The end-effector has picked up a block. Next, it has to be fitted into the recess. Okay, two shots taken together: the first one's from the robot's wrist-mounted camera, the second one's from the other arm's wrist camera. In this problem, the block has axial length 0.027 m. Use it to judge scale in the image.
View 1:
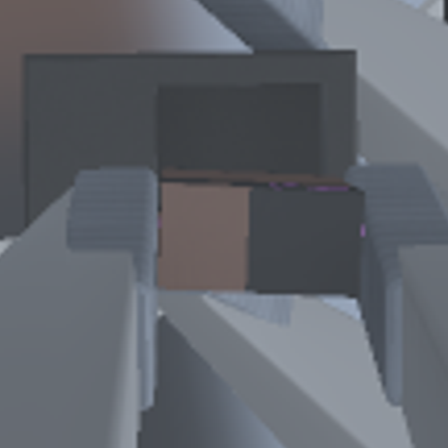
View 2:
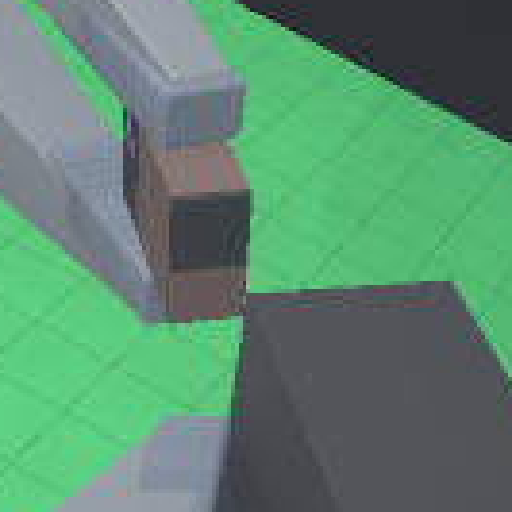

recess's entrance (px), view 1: (241, 133)
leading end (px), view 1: (247, 216)
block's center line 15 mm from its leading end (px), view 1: (253, 228)
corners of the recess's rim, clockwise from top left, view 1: (154, 85), (325, 82), (327, 181), (156, 184)
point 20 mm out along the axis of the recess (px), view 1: (248, 138)
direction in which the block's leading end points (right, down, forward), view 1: [0.01, 0.02, 1.00]
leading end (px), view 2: (210, 261)
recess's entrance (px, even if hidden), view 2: (337, 387)
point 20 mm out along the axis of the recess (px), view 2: (284, 271)
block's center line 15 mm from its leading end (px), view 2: (180, 187)
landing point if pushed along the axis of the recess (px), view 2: (264, 396)
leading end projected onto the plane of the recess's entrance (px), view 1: (239, 201)

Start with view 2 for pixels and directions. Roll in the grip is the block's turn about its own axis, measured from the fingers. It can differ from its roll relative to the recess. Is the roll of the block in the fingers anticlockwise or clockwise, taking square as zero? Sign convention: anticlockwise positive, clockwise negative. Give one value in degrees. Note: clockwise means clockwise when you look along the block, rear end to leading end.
-3.6

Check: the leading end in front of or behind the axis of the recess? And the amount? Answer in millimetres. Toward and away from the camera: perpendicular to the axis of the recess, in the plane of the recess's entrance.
3.0 mm in front
